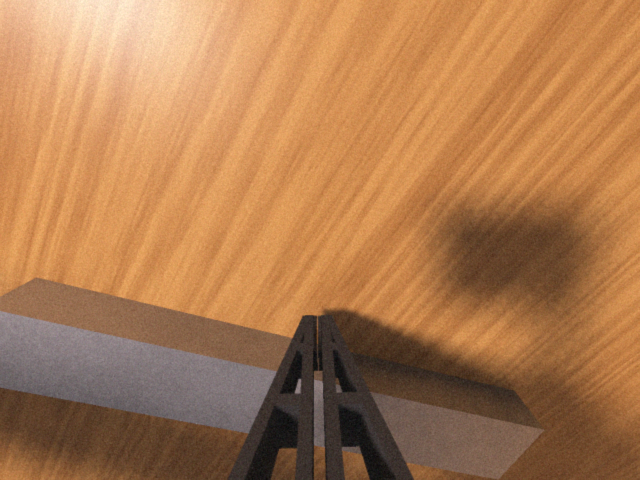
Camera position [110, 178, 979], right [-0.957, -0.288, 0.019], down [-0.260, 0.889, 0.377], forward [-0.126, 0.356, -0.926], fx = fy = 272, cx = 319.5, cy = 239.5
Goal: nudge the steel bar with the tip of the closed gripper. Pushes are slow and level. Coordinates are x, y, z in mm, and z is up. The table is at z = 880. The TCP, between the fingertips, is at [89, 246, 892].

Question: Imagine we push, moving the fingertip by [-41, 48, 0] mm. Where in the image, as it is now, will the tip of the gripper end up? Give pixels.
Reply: [371, 421]

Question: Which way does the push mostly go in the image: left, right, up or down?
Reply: down

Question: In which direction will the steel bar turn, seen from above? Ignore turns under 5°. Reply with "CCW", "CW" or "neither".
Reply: CW

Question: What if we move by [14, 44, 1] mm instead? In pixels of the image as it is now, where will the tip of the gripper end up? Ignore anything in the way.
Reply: [258, 395]
